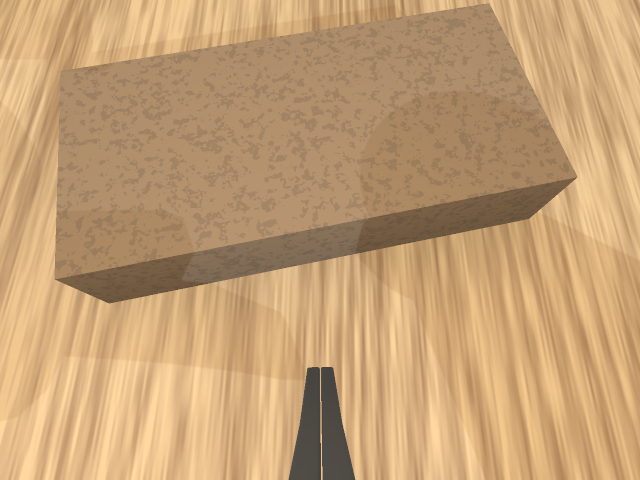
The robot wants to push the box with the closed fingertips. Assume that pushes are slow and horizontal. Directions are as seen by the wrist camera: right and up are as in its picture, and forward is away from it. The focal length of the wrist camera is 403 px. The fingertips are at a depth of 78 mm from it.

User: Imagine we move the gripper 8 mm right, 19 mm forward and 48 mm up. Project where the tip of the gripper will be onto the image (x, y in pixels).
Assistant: [352, 158]

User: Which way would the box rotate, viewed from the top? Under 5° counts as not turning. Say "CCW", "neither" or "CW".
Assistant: CCW
